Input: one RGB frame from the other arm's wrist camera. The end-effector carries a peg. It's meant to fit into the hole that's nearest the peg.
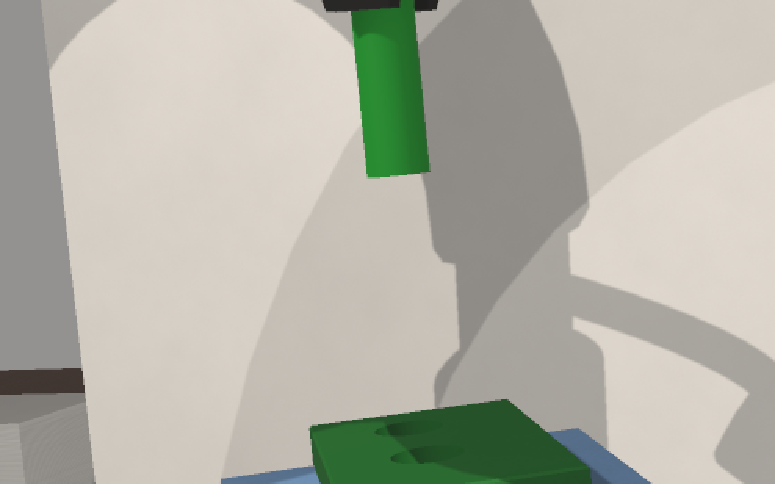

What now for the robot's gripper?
It's lined up and straight, so slide it straight in.
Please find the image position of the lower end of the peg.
[398, 174]
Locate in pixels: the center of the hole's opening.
[427, 454]
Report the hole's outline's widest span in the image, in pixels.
75 px
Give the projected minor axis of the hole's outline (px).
16 px
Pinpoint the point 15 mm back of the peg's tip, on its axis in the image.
[388, 73]
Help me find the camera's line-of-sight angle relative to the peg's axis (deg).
88°
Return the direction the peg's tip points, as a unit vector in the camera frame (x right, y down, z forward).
[0.09, 0.99, 0.06]
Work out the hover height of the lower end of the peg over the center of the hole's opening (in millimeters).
42.1 mm
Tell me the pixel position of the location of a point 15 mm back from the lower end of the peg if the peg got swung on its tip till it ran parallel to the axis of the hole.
[388, 73]
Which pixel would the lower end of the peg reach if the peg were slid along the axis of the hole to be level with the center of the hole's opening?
[426, 454]
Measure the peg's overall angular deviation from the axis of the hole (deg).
0°
